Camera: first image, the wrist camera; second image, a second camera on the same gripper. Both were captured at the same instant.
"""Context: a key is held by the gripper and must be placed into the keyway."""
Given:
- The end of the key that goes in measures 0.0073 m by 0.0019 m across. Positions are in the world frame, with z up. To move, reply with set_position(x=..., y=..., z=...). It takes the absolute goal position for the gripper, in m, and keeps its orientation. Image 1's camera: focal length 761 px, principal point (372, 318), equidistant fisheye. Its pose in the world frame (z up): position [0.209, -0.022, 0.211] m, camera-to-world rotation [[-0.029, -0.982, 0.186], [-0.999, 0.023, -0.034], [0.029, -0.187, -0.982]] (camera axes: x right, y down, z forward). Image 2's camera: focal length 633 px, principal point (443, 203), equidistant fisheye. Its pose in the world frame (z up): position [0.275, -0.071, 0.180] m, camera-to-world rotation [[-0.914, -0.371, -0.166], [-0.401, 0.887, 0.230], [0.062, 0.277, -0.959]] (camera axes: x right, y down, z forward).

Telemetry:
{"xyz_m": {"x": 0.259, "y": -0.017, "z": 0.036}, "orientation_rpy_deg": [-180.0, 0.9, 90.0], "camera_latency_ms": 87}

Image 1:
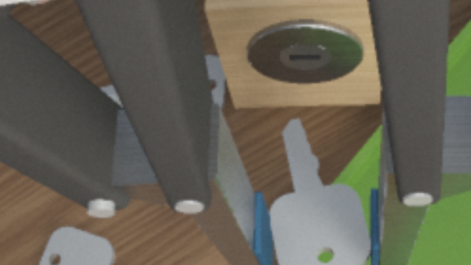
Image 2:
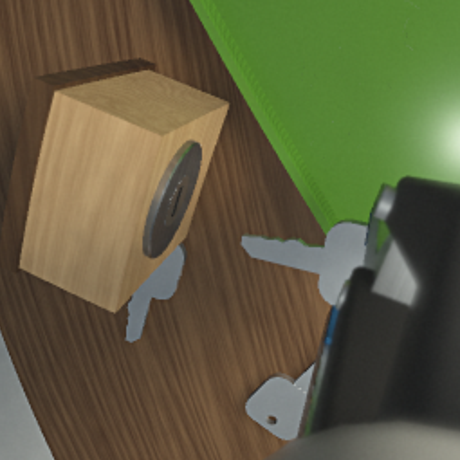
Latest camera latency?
87 ms
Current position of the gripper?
{"x": 0.259, "y": -0.017, "z": 0.036}
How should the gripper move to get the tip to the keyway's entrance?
set_position(x=0.278, y=-0.019, z=0.036)
